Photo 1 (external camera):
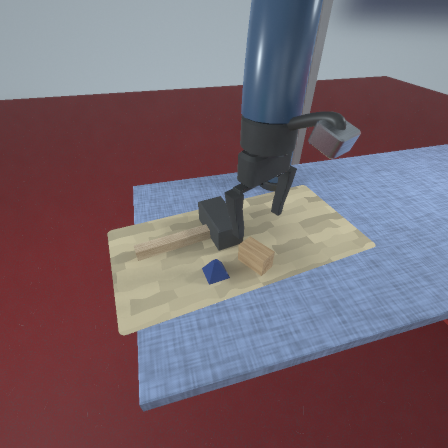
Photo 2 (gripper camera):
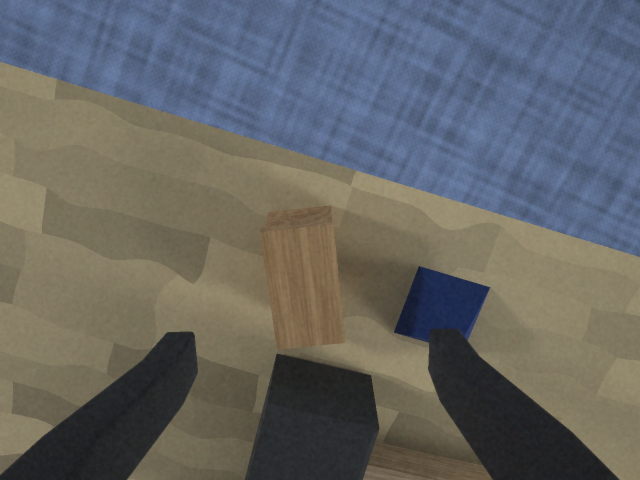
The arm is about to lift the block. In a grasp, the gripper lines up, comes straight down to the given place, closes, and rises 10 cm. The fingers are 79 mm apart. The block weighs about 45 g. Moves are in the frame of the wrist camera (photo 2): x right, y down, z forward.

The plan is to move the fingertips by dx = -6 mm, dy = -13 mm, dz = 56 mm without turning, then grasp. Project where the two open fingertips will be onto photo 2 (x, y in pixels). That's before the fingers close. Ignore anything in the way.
[211, 297] and [388, 295]

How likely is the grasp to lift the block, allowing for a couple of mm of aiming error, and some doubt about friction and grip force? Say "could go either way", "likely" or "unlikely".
unlikely
